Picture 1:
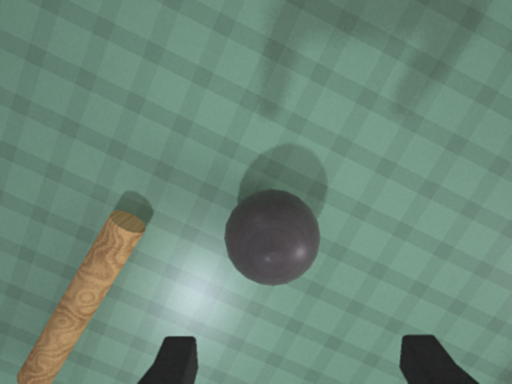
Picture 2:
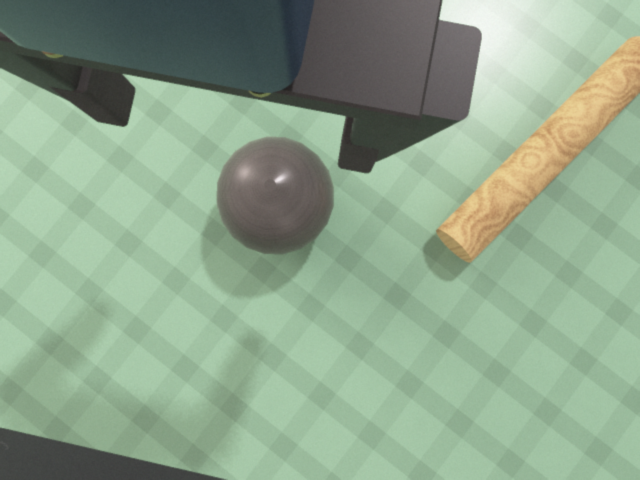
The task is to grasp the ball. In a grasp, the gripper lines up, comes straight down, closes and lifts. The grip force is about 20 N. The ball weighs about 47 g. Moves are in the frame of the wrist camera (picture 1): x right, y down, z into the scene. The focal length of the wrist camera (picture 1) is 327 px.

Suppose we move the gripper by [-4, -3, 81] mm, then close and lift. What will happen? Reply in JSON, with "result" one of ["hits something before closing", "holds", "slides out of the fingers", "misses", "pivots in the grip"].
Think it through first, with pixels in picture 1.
Open fingertips: [215, 276] and [327, 275]
Their height above the table: 34 mm
Way in: clear.
The fingers overlap it by 14 mm from their tips.
They meet a corner or a slope.
That's too steep for friction to hold.
Answer: {"result": "slides out of the fingers"}
